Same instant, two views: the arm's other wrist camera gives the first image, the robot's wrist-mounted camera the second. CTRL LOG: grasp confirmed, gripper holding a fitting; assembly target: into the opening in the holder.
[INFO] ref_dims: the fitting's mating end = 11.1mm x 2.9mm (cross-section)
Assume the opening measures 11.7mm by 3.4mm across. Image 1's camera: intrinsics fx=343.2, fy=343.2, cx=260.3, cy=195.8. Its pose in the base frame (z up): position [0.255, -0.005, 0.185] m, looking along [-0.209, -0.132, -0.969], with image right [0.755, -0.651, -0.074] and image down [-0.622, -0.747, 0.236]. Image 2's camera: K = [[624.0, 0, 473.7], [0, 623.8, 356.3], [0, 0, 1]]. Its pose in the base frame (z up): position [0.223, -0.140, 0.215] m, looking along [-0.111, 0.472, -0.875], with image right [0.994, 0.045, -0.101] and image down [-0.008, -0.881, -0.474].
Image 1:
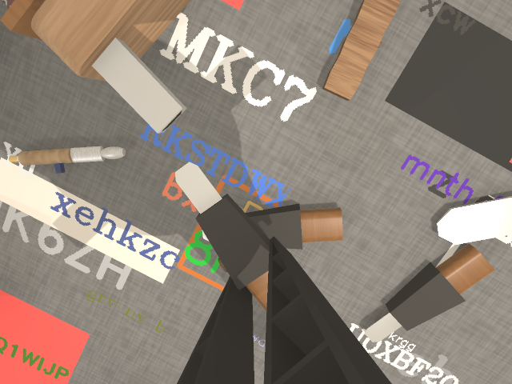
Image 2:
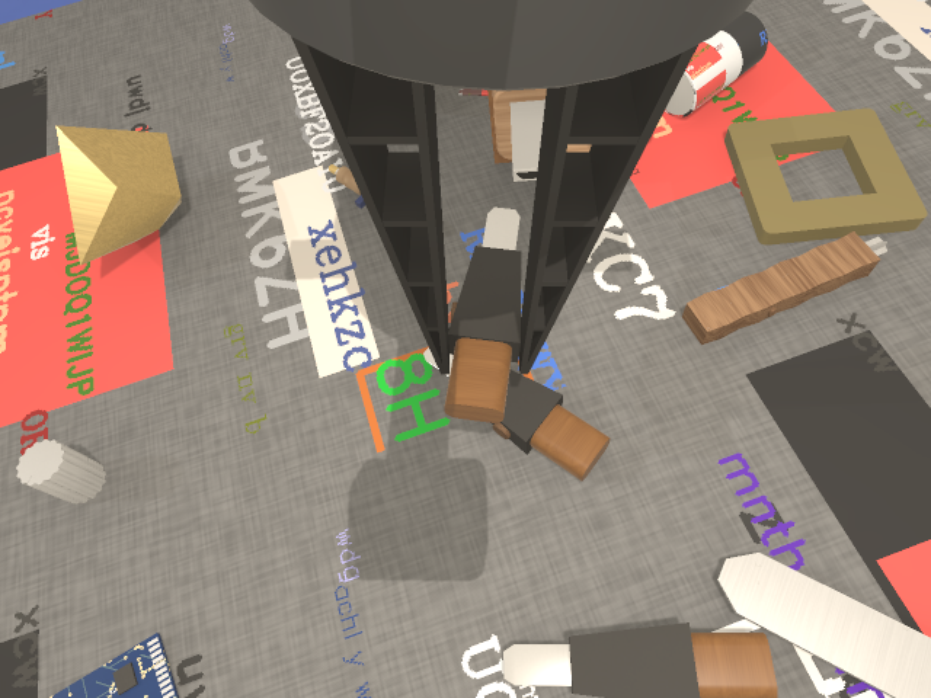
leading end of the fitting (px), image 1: [182, 166]
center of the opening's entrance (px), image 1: [172, 121]
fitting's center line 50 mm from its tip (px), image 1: [253, 261]
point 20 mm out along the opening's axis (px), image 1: [208, 158]
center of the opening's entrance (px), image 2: [533, 175]
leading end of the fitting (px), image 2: [504, 210]
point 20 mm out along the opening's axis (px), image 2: [535, 218]
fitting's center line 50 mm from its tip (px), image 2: [485, 335]
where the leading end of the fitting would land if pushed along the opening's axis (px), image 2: [503, 177]
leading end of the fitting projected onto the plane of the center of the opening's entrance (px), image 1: [155, 139]
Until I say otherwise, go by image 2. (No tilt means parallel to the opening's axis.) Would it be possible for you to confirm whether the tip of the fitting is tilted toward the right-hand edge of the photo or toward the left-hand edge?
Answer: It is tilted toward the right-hand edge.
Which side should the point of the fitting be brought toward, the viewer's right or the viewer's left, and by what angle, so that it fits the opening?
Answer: The viewer's left, 8°
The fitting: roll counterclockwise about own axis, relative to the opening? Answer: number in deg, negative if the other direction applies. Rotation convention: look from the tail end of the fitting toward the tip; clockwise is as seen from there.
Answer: -6
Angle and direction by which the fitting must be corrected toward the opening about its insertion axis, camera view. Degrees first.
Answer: 6° counterclockwise
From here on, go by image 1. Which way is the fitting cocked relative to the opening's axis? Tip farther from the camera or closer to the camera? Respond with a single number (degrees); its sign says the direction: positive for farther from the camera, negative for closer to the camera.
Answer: -3
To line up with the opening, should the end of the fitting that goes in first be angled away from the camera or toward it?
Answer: away
